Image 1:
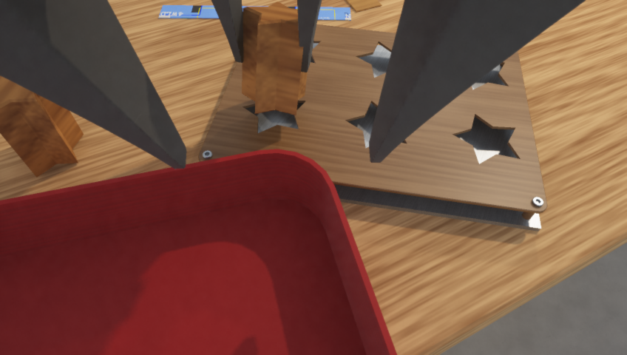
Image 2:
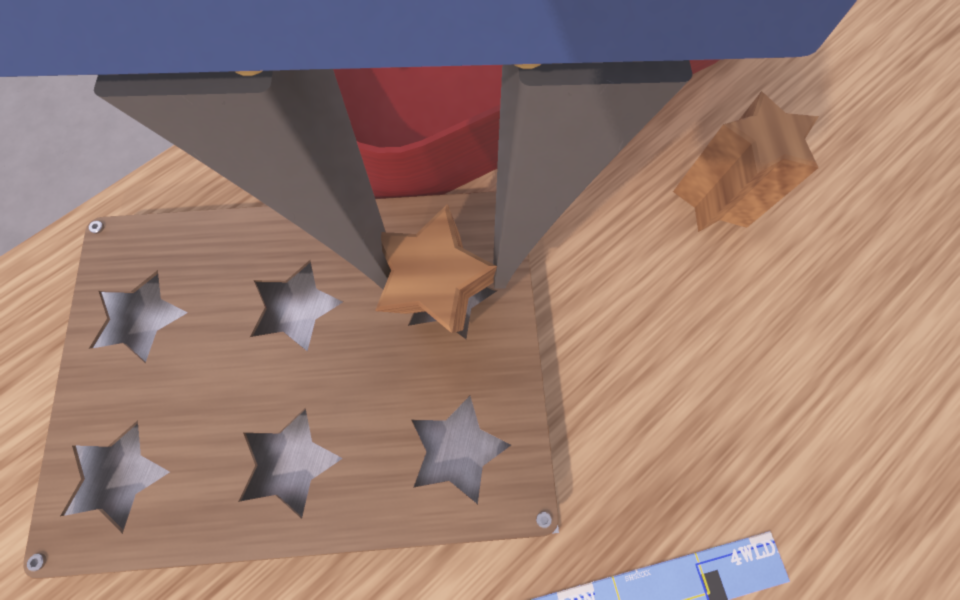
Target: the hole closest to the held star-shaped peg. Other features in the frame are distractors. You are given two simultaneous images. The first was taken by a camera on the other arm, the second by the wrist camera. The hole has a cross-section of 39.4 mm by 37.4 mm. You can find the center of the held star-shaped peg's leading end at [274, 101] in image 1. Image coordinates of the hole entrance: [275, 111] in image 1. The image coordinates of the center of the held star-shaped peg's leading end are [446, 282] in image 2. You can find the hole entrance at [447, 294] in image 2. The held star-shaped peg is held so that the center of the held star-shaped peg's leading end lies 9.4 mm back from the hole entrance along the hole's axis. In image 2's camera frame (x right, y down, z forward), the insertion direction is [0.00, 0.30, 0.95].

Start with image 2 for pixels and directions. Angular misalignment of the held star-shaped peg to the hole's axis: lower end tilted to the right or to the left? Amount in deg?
right, 5°
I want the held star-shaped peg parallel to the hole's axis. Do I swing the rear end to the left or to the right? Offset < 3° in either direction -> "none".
right
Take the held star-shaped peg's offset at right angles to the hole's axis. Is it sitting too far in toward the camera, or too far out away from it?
Too far out away from it
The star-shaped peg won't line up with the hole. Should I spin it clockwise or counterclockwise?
Spin it 2° counterclockwise.
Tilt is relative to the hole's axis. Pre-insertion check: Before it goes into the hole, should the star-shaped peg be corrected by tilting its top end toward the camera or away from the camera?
Its top end should be tilted 14° away from the camera.
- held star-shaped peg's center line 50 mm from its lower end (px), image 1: [279, 16]
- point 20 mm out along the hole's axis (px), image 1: [273, 85]
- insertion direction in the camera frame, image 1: [-0.01, 0.60, 0.80]
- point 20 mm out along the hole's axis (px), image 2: [444, 277]
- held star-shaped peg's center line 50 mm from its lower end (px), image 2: [429, 269]
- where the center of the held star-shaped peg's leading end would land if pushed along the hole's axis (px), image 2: [447, 290]
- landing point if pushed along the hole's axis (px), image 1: [274, 112]
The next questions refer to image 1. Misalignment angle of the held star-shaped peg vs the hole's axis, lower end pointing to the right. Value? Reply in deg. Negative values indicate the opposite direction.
-7
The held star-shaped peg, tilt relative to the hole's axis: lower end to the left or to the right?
left
